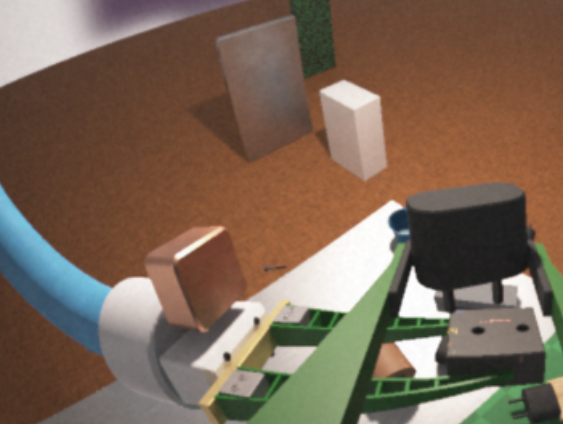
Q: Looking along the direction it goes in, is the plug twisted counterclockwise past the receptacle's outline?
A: Yes.
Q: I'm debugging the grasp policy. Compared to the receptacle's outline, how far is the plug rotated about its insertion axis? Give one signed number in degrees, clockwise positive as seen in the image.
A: -15°
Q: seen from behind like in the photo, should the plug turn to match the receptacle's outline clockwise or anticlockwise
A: clockwise
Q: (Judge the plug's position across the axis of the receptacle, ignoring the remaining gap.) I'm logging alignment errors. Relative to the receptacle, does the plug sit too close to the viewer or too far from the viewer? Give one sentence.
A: It sits too close to the viewer.
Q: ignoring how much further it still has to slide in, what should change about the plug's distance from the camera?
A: make it farther
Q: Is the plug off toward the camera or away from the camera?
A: toward the camera
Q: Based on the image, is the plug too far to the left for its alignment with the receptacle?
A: Yes
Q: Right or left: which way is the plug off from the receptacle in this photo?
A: It's off to the left.
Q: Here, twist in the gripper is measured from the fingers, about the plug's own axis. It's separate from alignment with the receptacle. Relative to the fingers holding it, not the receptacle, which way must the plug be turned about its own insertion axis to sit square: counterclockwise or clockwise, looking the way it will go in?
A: Clockwise
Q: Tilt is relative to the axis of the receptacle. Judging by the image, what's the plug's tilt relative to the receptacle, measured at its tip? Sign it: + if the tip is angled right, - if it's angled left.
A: 2°
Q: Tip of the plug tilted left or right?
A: Right
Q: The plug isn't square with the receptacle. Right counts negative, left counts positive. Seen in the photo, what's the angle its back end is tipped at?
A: 2°
